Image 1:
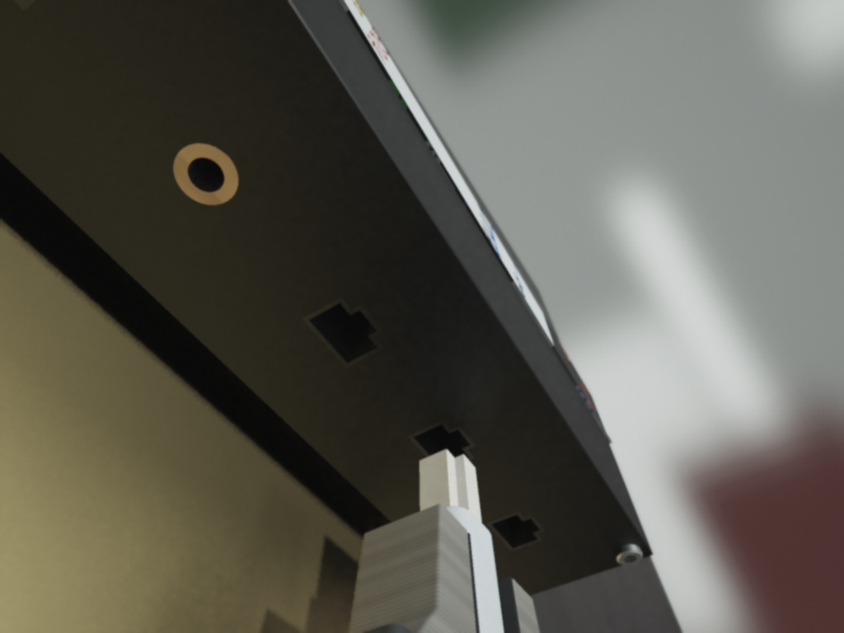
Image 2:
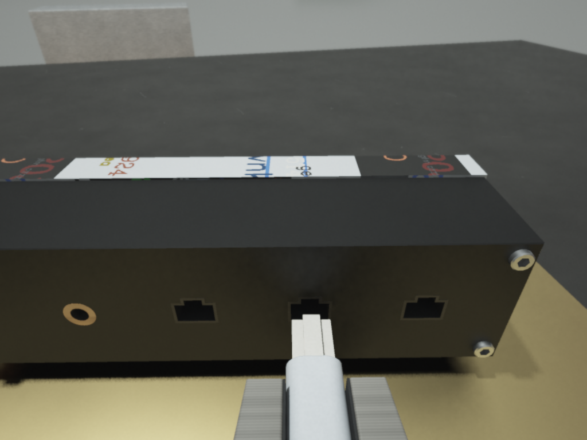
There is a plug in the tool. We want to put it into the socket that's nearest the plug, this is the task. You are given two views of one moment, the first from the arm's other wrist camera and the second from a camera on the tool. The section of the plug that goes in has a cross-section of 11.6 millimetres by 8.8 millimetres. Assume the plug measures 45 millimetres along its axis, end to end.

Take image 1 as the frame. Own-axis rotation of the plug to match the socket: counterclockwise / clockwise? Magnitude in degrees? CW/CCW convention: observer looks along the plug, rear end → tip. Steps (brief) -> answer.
Across its tip, its midline runs from (429, 477) to (464, 462)
Matched to the socket, that would run from (429, 477) to (464, 462)
So it's rolled about 0°
=> 0°

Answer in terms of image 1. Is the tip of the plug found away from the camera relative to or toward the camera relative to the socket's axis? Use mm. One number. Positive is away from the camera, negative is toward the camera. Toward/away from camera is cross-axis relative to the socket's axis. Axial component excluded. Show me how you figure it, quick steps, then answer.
Image 1: tip at (446, 469), socket at (441, 447)
Image 2: tip at (310, 326), socket at (309, 311)
Let g be the gap along the axis, d the offset away from image 1's camera, and s the offset to the right in image 1
s ≈ 0.9 mm
In image 1 it looks 4.8 mm out along the axis: 0.74 g + 0.68 d = 4.8
In image 2 it looks 0.0 mm across the axis (right is positive): 0.85 d + 0.53 s = 0.0
Solving: g = 7.0 mm, d = -0.6 mm
=> -0.6
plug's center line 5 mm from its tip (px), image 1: (448, 488)
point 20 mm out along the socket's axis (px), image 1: (446, 524)
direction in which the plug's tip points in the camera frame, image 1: [-0.01, -0.56, 0.83]
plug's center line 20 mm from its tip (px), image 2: (314, 385)
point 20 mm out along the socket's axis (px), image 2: (313, 365)
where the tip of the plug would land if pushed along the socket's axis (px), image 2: (309, 309)
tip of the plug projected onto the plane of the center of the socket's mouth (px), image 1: (445, 445)

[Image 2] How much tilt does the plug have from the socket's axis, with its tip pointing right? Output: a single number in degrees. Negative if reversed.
0
